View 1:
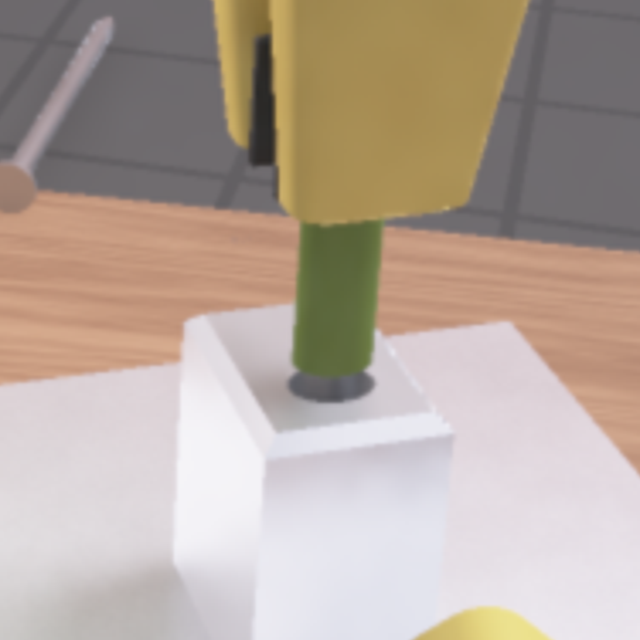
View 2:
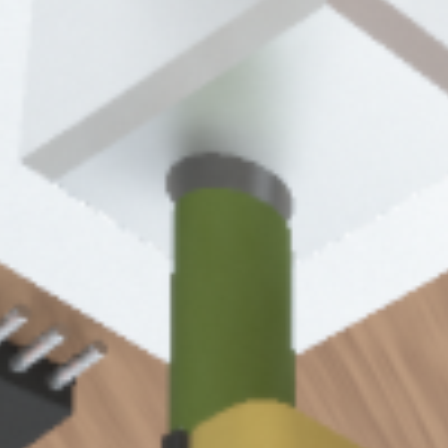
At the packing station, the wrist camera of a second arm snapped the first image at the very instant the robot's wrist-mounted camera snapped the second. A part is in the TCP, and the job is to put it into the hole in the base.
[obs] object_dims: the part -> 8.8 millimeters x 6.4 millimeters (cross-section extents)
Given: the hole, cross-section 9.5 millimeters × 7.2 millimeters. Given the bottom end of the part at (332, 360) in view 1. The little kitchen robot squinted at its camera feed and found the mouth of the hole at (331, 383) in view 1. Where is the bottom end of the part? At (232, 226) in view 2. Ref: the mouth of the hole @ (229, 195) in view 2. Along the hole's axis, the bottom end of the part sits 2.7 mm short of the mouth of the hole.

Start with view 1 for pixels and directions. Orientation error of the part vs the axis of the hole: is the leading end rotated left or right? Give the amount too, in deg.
0°

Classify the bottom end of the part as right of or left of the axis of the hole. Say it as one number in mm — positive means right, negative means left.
-0.1

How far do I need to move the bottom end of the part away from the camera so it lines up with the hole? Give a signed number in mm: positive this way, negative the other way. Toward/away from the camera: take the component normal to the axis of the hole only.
-0.2

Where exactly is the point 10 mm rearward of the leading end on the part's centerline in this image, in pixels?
(338, 276)

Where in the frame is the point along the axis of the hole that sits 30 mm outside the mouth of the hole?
(350, 127)

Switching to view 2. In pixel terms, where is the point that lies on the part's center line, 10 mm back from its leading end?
(232, 350)

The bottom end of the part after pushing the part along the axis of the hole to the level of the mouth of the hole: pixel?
(232, 193)

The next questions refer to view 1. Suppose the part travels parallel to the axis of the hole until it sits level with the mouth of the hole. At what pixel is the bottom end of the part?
(330, 382)

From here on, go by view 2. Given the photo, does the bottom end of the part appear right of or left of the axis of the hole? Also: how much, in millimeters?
0.2 mm right
